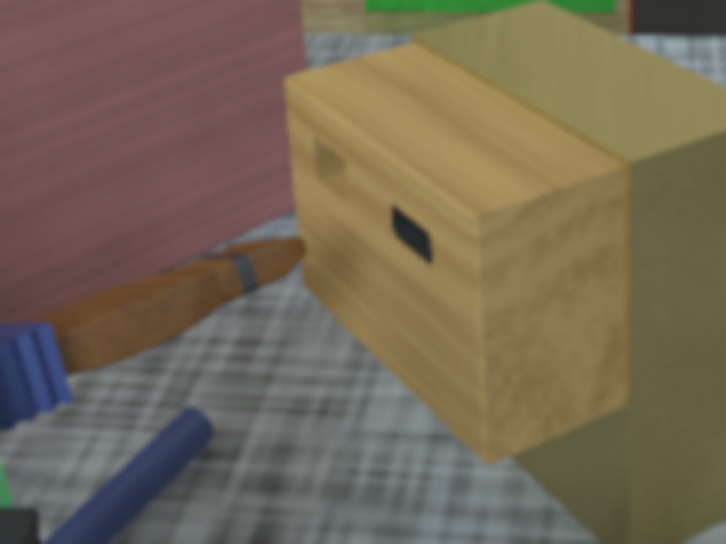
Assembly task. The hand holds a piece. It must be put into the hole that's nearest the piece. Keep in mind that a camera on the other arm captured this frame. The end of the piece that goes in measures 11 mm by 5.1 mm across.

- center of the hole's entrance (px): (411, 234)
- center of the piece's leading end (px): (294, 245)
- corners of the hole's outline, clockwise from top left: (390, 201), (431, 233), (433, 268), (392, 235)
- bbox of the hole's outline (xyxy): [390, 201, 433, 268]
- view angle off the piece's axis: 58°
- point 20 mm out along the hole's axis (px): (278, 279)
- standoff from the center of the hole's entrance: 15.8 mm
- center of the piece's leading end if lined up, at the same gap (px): (307, 269)
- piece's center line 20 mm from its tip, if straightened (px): (151, 292)
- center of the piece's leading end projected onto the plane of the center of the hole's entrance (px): (397, 212)
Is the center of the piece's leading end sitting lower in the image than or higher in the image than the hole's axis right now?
higher
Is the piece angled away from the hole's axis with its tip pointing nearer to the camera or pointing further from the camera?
further
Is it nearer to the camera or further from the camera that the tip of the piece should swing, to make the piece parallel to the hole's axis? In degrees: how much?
12° nearer
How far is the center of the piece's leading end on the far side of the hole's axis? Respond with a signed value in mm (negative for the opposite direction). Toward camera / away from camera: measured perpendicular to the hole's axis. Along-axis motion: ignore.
2.2
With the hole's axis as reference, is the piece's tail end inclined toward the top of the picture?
no
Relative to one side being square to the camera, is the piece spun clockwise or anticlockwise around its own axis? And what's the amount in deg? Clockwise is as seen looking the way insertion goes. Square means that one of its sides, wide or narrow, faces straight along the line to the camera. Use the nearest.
11° clockwise
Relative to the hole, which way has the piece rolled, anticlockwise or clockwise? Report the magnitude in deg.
23° anticlockwise
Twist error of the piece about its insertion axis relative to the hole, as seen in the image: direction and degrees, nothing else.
counterclockwise 23°
